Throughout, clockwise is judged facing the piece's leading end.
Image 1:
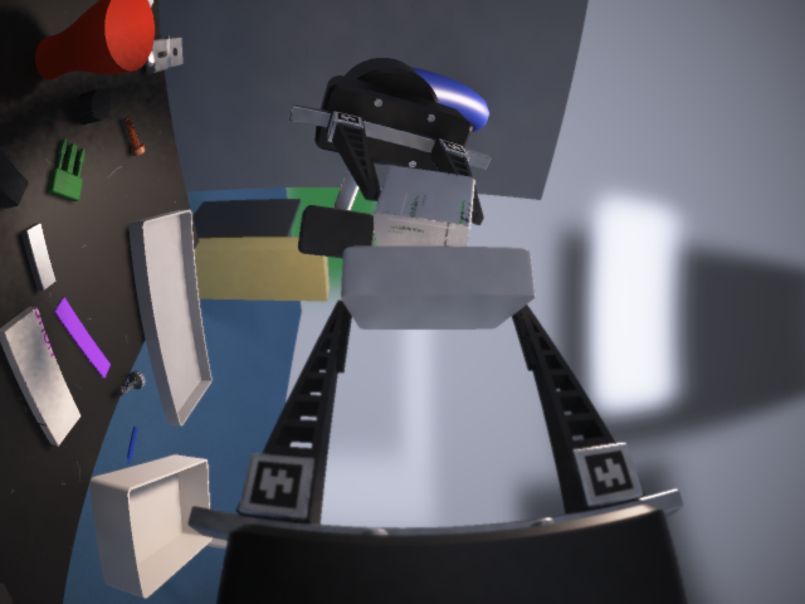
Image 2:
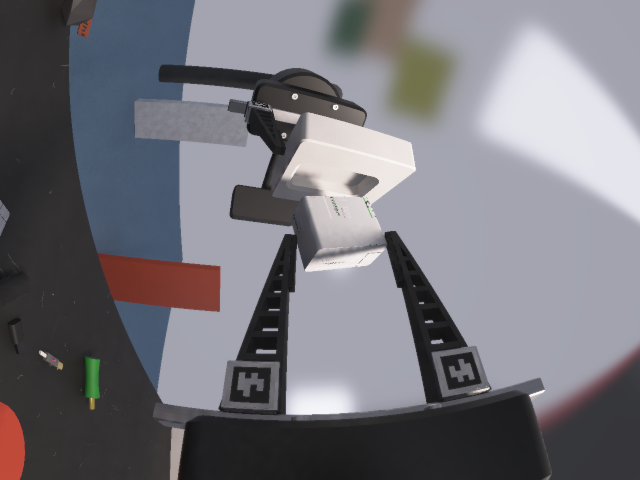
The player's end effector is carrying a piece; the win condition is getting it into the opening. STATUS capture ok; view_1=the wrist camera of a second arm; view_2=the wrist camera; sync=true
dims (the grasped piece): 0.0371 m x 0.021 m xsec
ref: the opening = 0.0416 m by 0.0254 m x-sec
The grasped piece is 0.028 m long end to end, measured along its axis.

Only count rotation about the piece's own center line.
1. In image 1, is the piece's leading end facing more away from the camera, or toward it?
Toward
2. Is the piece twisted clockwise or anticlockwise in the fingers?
Anticlockwise
